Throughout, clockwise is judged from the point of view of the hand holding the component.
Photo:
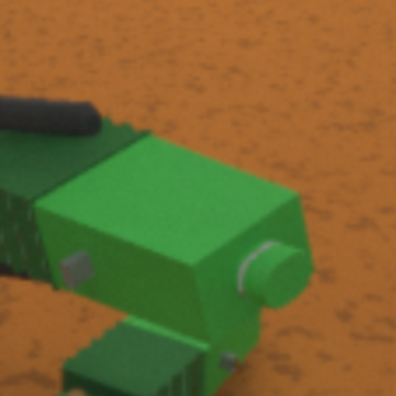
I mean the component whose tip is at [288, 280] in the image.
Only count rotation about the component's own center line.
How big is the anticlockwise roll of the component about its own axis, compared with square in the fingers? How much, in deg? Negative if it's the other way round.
-19
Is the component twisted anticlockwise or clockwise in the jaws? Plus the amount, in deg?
clockwise, 19 degrees
